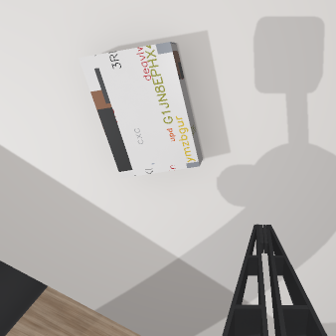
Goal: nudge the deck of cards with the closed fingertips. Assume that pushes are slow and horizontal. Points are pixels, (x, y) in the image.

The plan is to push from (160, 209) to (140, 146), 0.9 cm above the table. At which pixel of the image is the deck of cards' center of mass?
(147, 113)

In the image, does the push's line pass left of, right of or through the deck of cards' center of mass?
Left of it

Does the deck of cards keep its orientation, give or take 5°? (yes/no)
no
